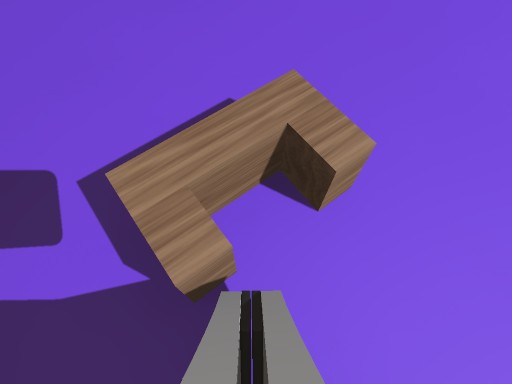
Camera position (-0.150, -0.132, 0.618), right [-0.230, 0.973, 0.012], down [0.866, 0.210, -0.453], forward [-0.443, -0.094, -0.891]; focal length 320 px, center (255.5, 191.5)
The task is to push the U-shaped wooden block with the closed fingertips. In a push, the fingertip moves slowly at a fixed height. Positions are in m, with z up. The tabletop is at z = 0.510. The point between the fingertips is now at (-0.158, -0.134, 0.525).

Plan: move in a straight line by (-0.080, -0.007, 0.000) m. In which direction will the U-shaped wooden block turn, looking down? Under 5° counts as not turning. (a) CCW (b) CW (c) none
a

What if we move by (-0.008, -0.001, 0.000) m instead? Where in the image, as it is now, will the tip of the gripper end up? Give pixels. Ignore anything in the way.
(253, 286)
